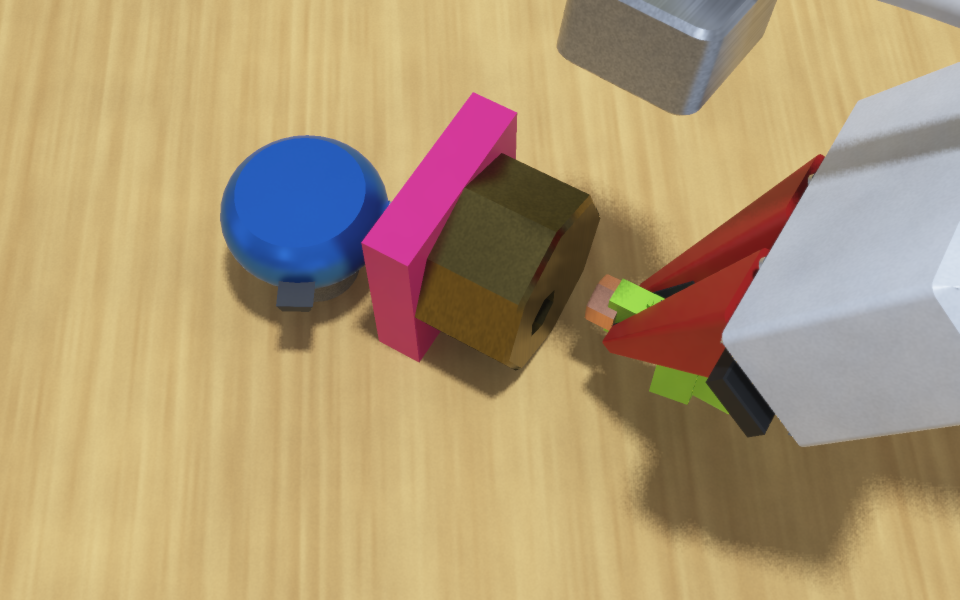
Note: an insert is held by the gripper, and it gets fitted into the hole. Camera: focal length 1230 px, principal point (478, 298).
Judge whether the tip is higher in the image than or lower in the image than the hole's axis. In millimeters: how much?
11.4 mm higher

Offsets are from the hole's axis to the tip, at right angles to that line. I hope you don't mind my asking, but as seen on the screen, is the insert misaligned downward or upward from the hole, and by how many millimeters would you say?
Upward, 11.4 mm

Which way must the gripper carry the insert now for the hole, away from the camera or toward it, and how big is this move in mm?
Away from the camera, 3.6 mm.

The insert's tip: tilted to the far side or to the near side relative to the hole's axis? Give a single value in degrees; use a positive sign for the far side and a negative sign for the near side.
0

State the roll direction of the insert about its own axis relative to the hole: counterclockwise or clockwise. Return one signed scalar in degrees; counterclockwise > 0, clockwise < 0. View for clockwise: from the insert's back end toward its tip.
-2
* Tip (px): (595, 295)
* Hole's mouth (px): (543, 313)
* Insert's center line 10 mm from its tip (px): (625, 311)
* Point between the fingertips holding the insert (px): (624, 318)
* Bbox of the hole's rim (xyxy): [531, 290, 554, 335]
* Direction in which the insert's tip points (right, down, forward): [-0.86, -0.44, 0.25]
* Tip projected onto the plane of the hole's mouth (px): (558, 277)
